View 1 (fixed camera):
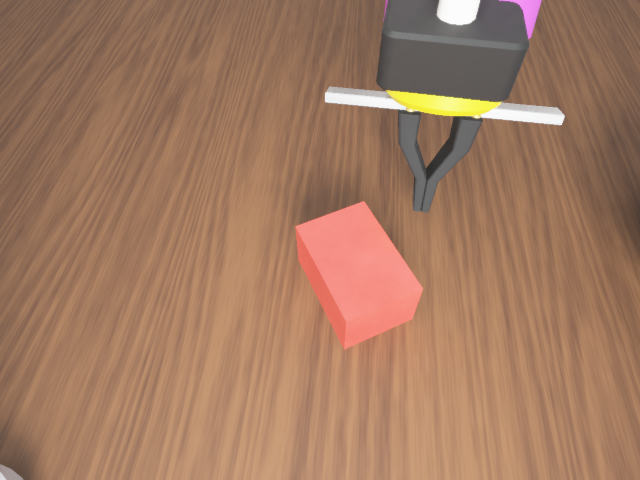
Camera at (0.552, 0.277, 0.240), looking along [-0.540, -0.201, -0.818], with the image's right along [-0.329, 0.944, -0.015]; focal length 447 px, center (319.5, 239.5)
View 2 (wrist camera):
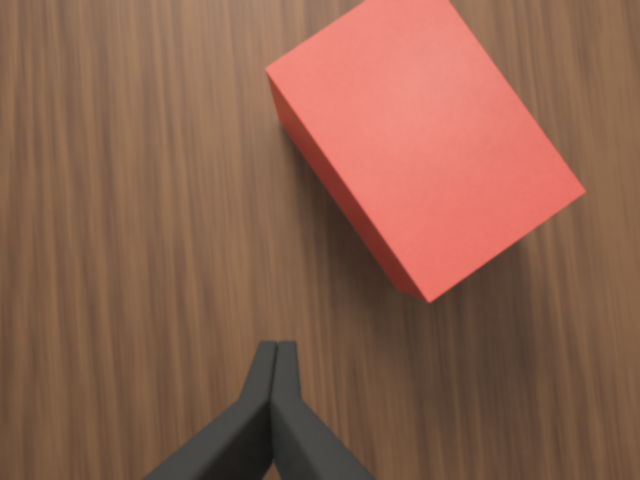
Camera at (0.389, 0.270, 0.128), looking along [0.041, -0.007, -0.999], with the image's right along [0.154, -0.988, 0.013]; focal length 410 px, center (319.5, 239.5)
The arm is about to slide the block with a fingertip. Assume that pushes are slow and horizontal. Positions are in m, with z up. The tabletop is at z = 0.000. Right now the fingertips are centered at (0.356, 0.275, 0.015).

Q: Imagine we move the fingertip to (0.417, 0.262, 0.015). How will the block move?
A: It slides, and turns clockwise by about 25° (seen from above).
